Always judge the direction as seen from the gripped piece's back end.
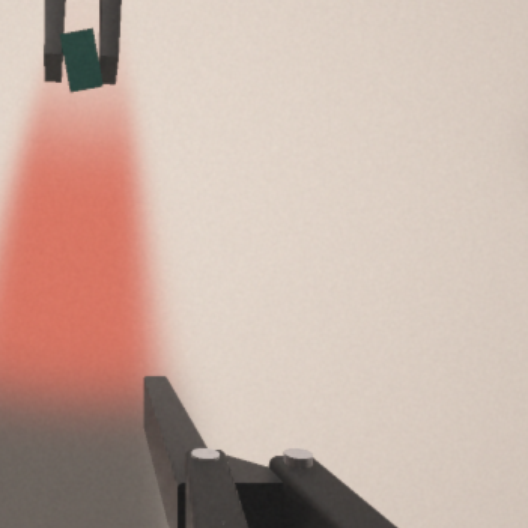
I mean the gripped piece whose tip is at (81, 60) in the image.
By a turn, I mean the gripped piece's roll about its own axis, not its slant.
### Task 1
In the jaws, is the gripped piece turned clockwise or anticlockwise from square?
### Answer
Clockwise

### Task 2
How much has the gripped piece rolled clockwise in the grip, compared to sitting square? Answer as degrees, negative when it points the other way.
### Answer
13
